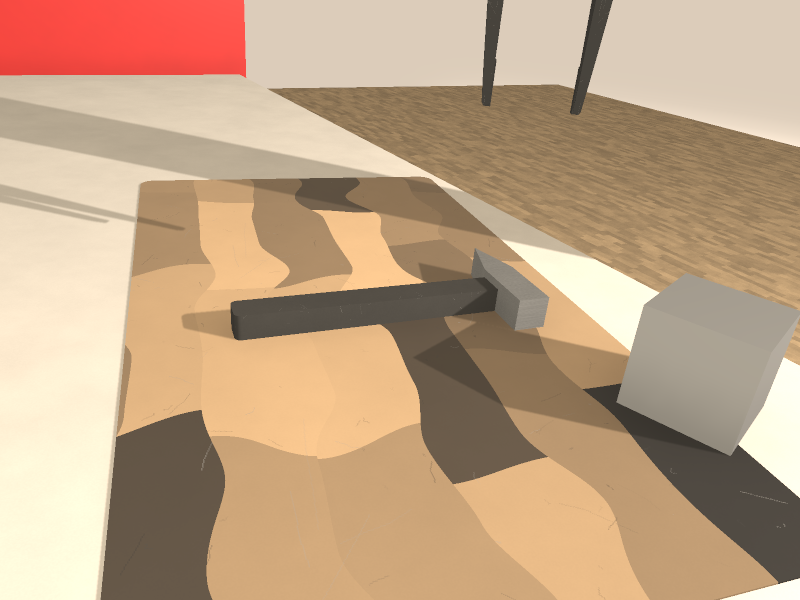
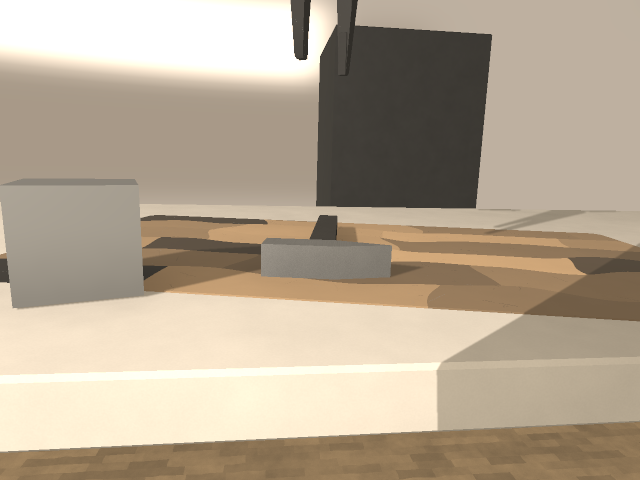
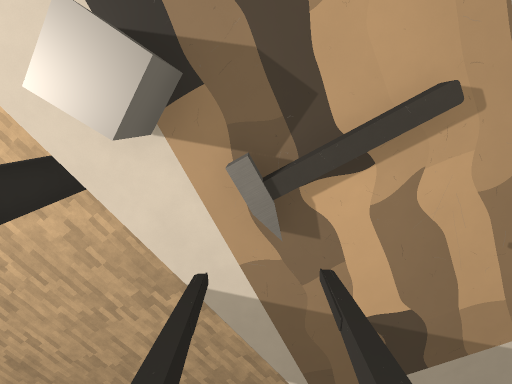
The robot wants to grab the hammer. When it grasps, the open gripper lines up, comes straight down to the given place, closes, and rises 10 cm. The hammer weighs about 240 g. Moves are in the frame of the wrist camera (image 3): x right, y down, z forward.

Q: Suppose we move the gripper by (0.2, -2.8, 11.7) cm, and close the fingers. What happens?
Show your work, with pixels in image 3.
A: Open fingertips: (236, 200) and (287, 198)
Their height above the table: 0.6 cm
Way in: clear.
The fingers overlap it by 1.4 cm from their tips.
Width at the pads: 2.4 cm
Once gripped, the pads press on it about 15° from head-on.
Weight: about 240 g
Center of mass: (267, 186), 1.4 cm horizontally from the middle of where it's gripped
The pads can hold that.
Answer: It's held firmly, and lifts cleanly.

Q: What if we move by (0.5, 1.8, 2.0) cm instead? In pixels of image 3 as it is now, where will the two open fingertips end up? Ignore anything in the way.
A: (226, 300) and (319, 297)

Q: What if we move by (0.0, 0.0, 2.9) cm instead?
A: (219, 258) and (305, 255)

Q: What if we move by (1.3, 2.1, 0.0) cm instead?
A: (240, 328) and (351, 325)

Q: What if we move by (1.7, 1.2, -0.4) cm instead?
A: (248, 311) and (364, 307)
